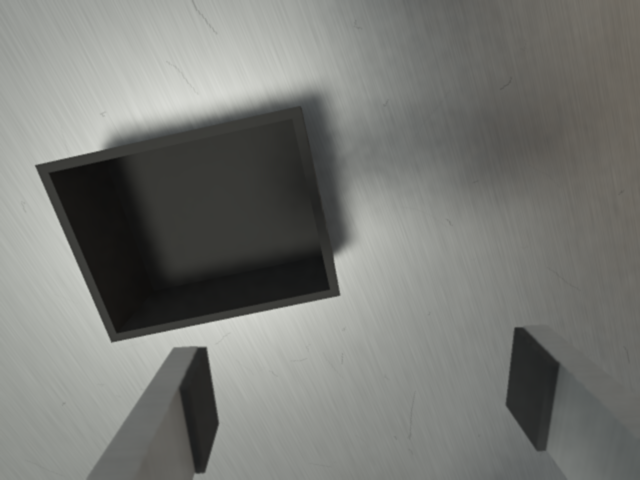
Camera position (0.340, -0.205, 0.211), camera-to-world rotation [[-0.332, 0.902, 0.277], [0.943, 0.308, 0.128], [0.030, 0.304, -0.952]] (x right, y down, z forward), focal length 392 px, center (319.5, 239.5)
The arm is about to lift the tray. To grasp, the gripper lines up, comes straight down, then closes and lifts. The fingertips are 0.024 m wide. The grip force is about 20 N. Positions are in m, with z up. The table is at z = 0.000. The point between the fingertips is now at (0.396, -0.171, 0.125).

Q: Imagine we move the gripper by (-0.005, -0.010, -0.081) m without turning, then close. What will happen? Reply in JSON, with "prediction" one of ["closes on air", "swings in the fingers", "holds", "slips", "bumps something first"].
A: {"prediction": "holds"}
